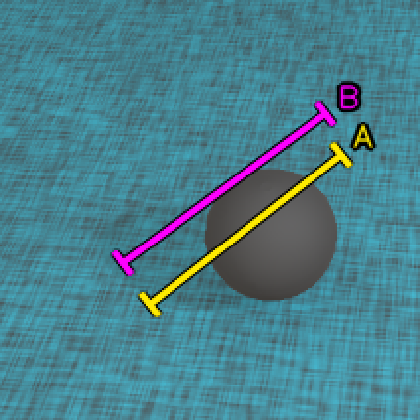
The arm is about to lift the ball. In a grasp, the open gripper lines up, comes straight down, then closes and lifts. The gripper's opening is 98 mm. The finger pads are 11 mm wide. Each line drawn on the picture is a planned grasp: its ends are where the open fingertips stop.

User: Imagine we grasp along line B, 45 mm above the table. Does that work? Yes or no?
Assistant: No
